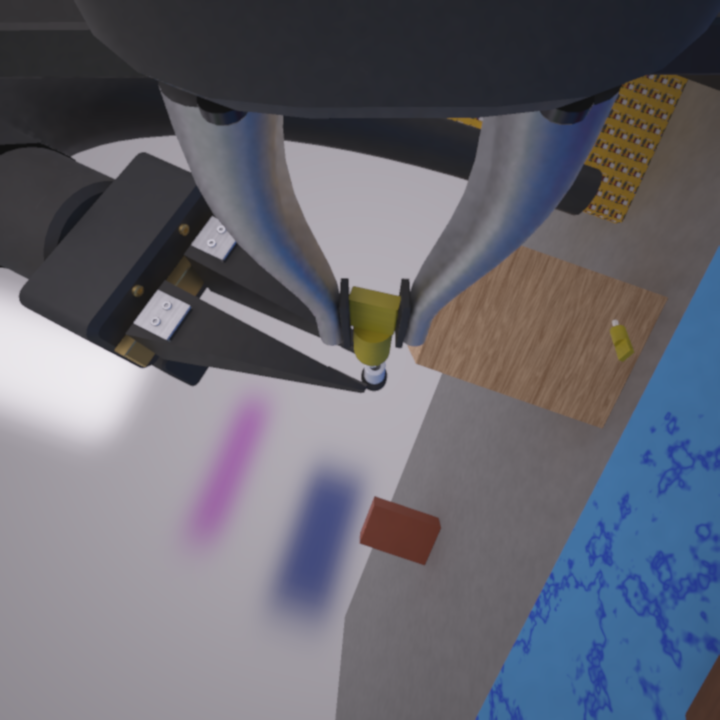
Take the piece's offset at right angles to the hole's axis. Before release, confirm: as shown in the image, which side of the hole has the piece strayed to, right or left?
Left

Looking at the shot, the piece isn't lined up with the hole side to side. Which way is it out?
Left

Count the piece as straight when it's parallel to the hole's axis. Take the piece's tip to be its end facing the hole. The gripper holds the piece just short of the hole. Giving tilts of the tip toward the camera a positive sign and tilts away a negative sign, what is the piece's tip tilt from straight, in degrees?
+4°
